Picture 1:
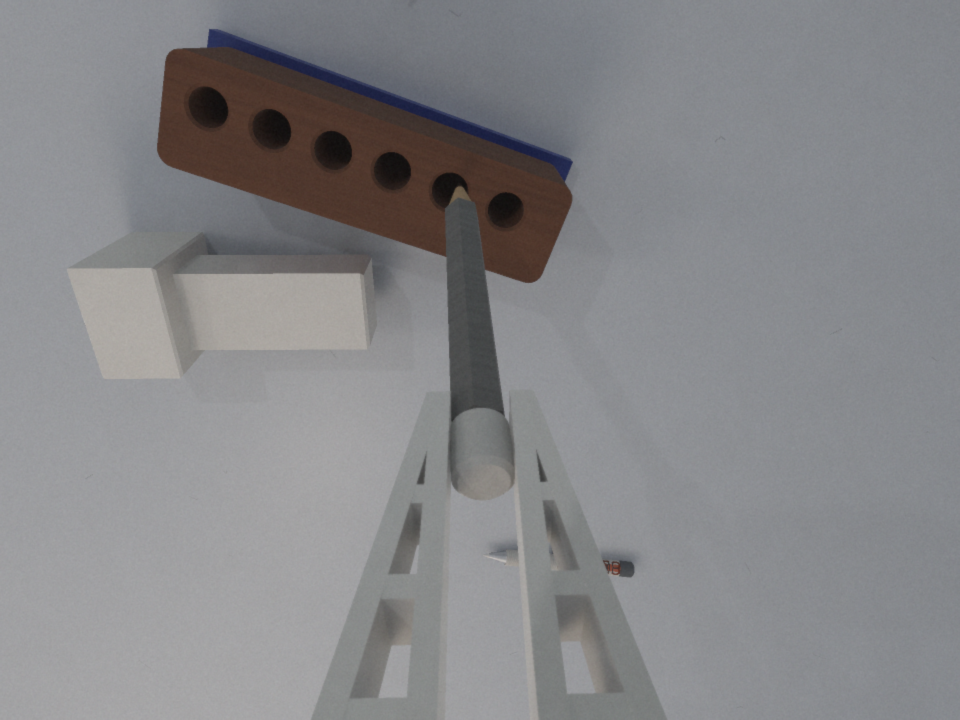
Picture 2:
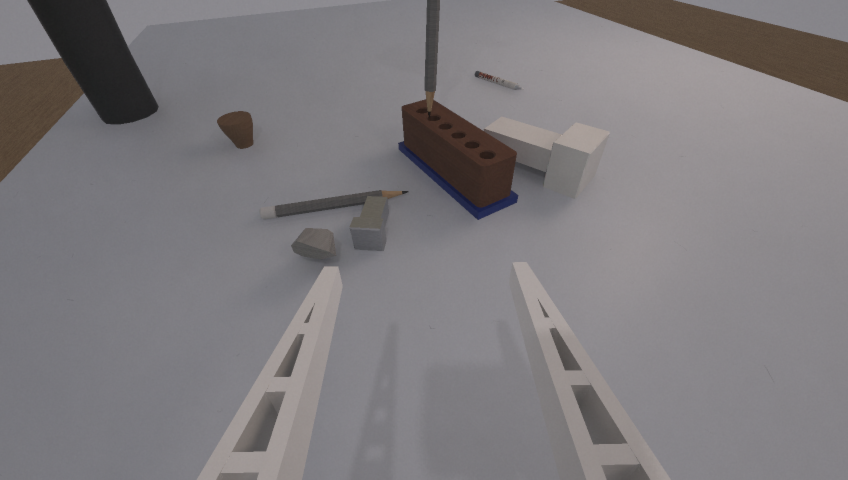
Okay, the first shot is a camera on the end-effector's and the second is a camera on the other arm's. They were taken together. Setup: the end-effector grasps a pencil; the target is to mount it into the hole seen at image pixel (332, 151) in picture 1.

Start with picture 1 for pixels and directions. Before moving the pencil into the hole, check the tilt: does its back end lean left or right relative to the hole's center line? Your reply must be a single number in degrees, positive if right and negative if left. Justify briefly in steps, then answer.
Leading end at (459, 184)
50 mm back along its center line: (464, 253)
If it were straight, that would be at (455, 225)
The difference has a component of 9.1 px right
At about 3.83 px/mm, that's 9.1 / 3.83 = 2.4 mm
Its back end leans asin(2.4 / 50) = 3° that way, so its leading end points left
=> 3

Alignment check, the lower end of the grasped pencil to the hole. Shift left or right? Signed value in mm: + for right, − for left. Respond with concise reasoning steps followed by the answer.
Leading end at (459, 184), hole at (332, 151)
Gap along the axis ≈ 0.2 mm
Pushed straight in, it lands at (459, 184)
Its miss has a component of 124.5 px right
Scale that way ≈ 3.05 px/mm
Offset = 124.5 / 3.05 = 40.8 mm
=> -40.8

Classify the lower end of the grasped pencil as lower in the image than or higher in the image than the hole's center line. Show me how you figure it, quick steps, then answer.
Leading end at (459, 184), hole at (332, 151)
Gap along the axis ≈ 0.2 mm
Pushed straight in, it lands at (459, 184)
Its miss has a component of 33.3 px down in the image
Scale that way ≈ 3.14 px/mm
Offset = 33.3 / 3.14 = 10.6 mm
=> lower

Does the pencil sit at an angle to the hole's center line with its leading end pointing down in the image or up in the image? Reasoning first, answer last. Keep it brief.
Leading end at (459, 184)
50 mm back along its center line: (464, 253)
If it were straight, that would be at (455, 225)
The difference has a component of 28.4 px down in the image
At about 3.72 px/mm, that's 28.4 / 3.72 = 7.6 mm
Its back end leans asin(7.6 / 50) = 9° that way, so its leading end points up in the image
=> up
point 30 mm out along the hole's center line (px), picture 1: (310, 168)
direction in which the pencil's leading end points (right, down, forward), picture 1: [-0.06, -0.59, 0.81]
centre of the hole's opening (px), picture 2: (458, 134)
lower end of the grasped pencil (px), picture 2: (429, 117)
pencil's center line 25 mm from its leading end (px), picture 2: (430, 89)
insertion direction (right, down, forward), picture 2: [0.03, 0.72, 0.69]
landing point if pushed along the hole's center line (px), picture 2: (429, 117)

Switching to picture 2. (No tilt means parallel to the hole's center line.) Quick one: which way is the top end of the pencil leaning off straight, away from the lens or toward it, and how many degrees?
Away from the lens, 9°

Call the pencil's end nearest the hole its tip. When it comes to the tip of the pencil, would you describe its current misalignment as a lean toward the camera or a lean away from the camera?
Toward
